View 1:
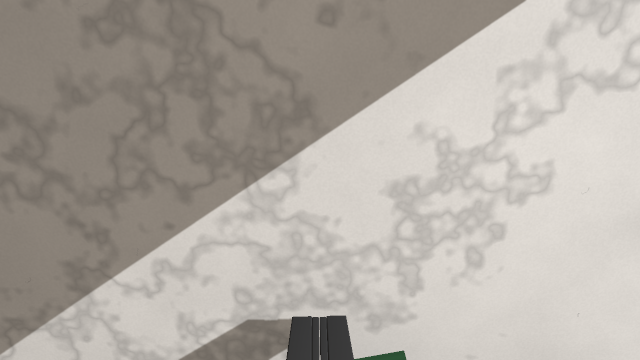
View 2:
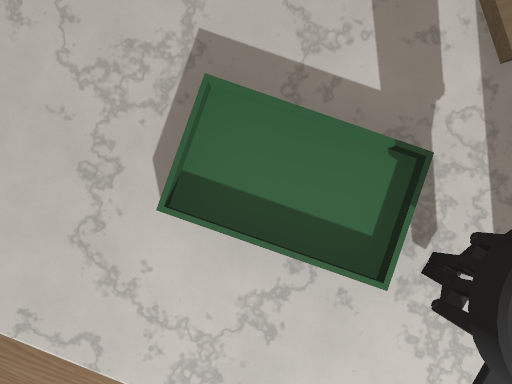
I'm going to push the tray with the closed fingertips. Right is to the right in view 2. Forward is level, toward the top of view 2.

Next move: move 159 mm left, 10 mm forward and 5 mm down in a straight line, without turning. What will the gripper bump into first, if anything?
The tray
